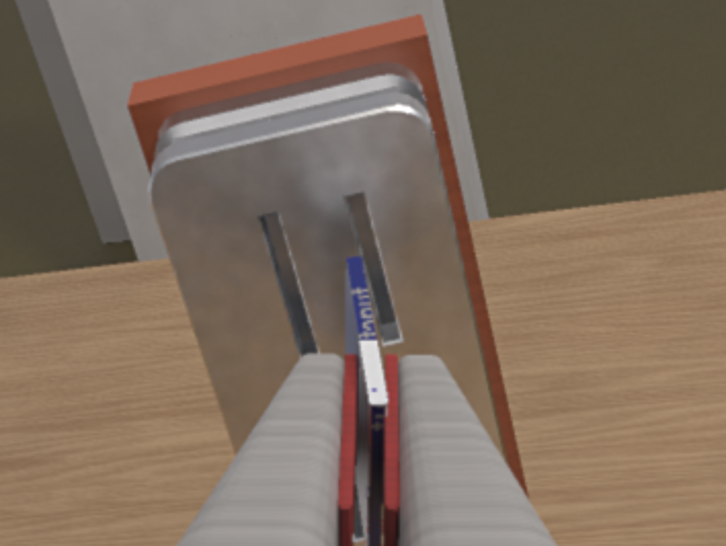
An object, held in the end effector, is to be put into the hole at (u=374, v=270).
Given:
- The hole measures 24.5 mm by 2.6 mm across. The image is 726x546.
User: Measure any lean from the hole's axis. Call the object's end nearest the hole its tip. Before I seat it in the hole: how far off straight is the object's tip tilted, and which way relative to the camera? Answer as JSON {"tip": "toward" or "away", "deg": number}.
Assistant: {"tip": "toward", "deg": 6}
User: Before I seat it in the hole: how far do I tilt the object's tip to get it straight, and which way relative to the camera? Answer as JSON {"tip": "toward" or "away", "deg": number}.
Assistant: {"tip": "away", "deg": 6}
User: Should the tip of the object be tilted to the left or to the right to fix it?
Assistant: The tip should be tilted to the right.
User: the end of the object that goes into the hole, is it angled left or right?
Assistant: left
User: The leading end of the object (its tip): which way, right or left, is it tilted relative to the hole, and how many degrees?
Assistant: Left, 2°
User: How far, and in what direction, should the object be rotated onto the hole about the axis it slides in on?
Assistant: 14 degrees counterclockwise
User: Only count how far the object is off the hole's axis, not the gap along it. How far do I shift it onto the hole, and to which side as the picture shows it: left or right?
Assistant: 3.9 mm to the right
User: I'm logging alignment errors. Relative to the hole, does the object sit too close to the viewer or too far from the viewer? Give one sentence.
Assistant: It sits too far from the viewer.
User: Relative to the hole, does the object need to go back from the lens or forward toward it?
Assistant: Forward toward the lens, 4.4 mm.
